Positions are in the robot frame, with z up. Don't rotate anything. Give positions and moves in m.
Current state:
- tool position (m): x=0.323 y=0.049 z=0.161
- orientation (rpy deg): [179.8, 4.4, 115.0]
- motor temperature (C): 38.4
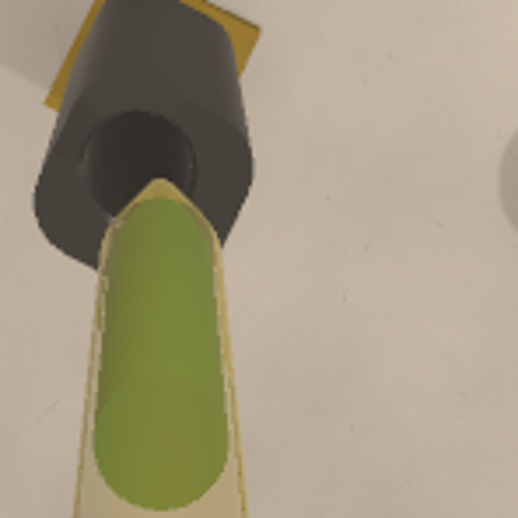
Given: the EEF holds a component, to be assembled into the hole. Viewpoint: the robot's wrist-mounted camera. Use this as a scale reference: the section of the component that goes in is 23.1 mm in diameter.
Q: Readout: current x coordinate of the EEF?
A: 0.323
